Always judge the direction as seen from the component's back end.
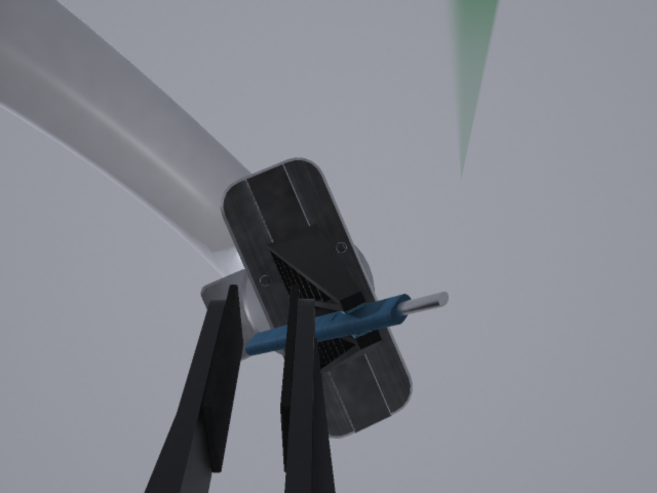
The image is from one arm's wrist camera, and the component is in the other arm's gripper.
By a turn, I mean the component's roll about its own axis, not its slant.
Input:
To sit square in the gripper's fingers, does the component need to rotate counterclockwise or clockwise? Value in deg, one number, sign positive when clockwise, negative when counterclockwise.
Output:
-19
